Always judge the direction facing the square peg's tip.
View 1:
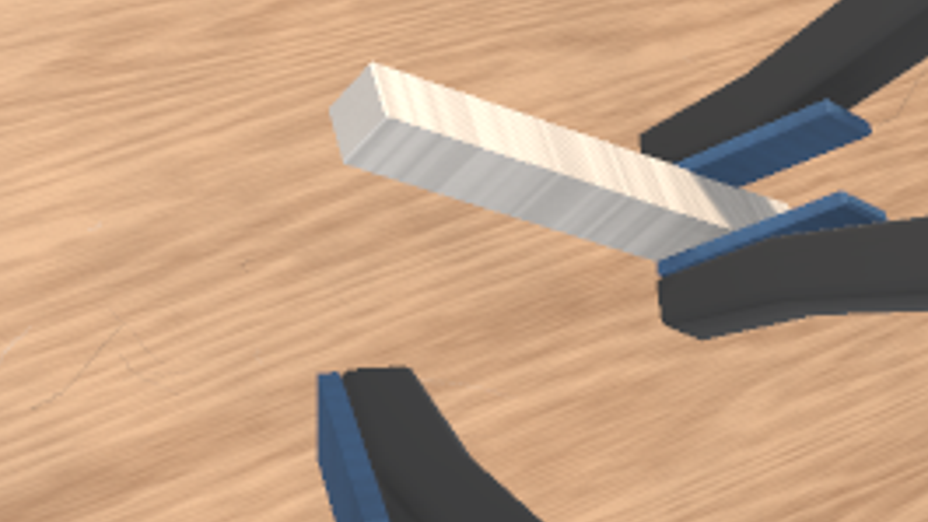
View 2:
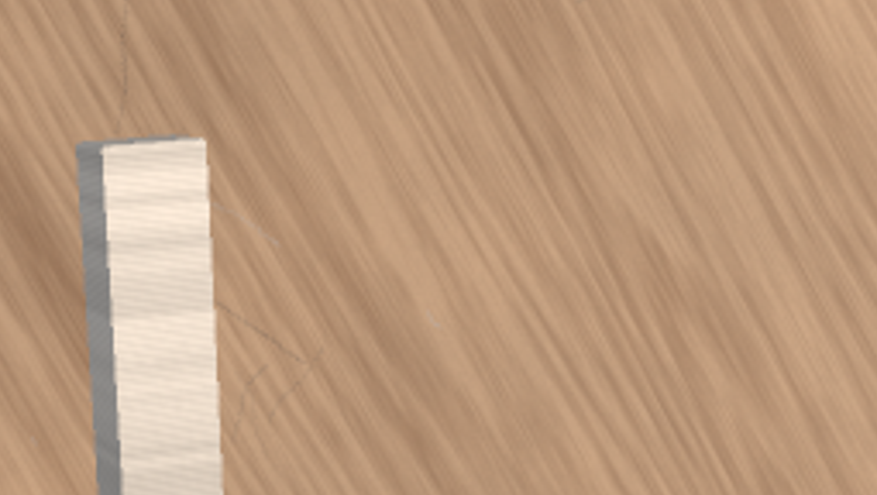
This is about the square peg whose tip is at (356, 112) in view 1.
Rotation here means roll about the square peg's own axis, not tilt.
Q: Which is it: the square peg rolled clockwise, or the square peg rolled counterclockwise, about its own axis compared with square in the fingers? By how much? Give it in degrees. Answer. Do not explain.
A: counterclockwise, 16°
